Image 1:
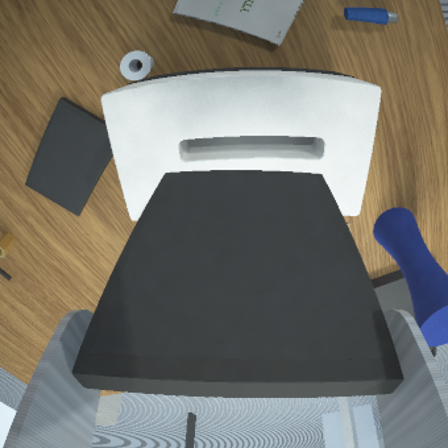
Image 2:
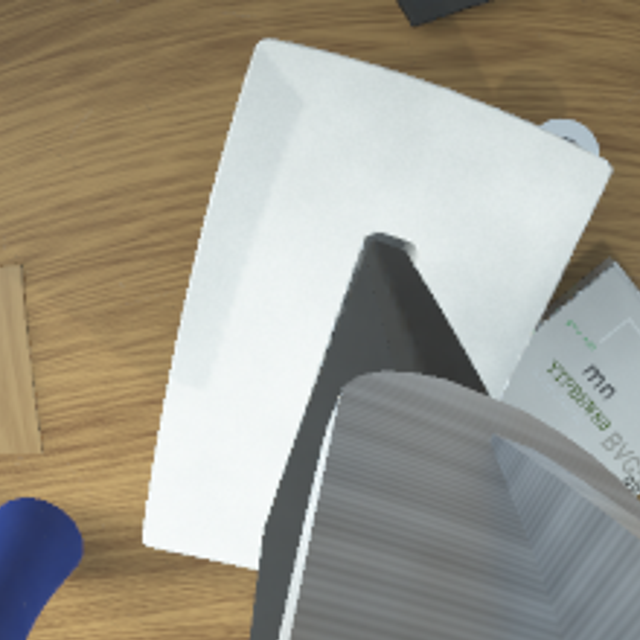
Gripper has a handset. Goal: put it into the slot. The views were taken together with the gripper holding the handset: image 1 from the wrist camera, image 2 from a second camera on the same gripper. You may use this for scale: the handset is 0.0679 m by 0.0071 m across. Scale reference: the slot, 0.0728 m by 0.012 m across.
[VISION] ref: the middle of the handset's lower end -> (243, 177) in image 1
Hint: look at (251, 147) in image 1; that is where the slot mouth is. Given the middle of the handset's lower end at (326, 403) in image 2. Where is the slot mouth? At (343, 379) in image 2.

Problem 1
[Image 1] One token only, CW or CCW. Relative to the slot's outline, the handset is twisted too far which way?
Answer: CW

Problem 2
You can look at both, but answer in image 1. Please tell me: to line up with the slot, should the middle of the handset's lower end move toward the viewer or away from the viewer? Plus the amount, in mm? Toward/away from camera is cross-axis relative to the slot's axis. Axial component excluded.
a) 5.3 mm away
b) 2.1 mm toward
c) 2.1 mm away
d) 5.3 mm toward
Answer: d

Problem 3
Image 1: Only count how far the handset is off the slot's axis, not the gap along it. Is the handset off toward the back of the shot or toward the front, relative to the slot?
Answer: Toward the back
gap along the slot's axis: 27.2 mm
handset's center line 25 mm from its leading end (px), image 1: (242, 204)

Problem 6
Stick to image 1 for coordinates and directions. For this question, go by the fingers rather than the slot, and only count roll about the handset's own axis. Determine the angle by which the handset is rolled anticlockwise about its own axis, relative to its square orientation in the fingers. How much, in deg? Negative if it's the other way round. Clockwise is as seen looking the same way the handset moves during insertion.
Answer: 0

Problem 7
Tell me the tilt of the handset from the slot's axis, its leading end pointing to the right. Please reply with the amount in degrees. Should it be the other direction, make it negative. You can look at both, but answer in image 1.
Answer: 1
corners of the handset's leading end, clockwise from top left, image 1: (164, 172), (323, 173), (320, 188), (166, 186)
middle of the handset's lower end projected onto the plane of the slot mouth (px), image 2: (327, 357)
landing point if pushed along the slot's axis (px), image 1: (243, 156)
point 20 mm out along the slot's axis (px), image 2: (345, 413)
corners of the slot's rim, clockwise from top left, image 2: (369, 228), (422, 246), (323, 507), (278, 496)
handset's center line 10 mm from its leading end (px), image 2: (326, 424)
